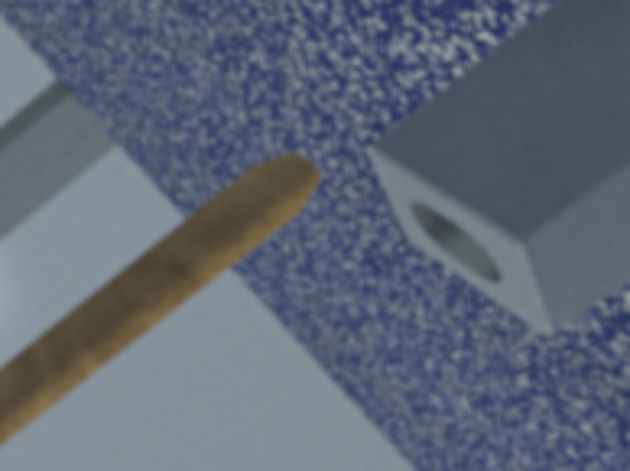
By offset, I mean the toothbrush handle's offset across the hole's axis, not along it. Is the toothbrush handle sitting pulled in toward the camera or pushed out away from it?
Pushed out away from the camera, 10.7 mm.
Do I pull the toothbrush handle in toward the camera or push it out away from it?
Pull it in toward the camera, 10.7 mm.
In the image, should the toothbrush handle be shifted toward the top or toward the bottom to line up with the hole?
Toward the bottom
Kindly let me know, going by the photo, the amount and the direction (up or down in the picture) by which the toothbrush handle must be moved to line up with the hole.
Down, 14.7 mm
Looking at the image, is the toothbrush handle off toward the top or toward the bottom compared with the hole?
It's off toward the top of the image.
